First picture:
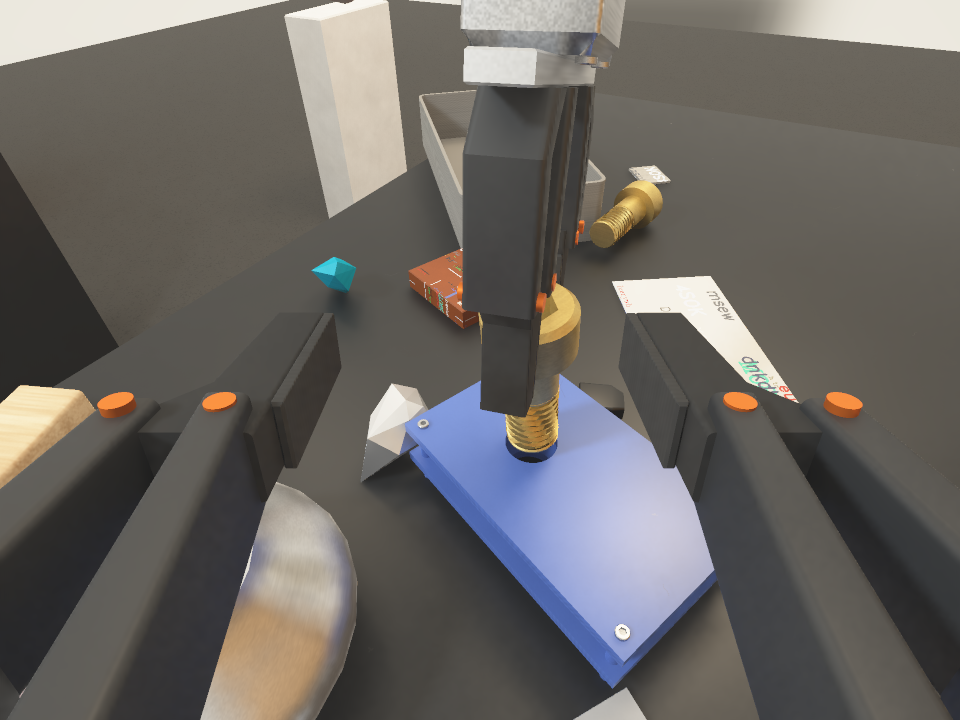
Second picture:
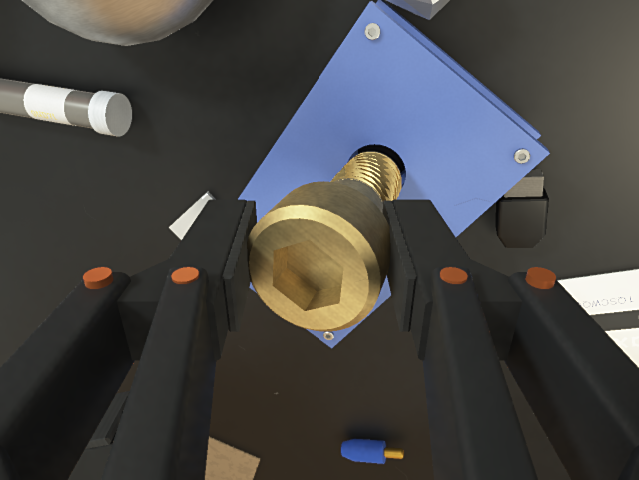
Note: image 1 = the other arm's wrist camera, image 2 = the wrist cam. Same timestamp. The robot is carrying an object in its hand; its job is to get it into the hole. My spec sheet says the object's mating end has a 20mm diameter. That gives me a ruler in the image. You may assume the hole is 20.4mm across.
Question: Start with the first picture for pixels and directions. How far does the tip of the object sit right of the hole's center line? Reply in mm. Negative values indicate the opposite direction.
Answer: 0.0

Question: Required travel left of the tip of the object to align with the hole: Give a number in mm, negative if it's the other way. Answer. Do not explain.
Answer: 0.0

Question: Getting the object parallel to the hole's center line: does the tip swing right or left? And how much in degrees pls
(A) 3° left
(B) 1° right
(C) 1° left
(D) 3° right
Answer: A

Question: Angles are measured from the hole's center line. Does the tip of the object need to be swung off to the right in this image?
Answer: No.

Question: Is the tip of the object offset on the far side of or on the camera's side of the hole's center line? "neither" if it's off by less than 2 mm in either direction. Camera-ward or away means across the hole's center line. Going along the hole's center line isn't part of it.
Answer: neither
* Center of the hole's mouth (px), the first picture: (531, 441)
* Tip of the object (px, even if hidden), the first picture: (532, 433)
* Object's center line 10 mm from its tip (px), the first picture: (531, 416)
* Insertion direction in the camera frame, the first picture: [0.02, 0.74, 0.67]
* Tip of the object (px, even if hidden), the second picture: (372, 179)
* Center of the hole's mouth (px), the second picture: (375, 173)
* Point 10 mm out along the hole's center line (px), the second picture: (370, 185)
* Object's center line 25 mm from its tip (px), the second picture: (353, 208)
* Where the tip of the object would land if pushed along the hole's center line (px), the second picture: (375, 173)
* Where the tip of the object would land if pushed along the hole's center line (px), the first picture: (531, 442)

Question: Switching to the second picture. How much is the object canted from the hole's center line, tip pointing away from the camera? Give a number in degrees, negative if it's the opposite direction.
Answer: 1

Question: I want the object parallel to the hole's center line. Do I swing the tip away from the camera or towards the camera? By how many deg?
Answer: 1° towards
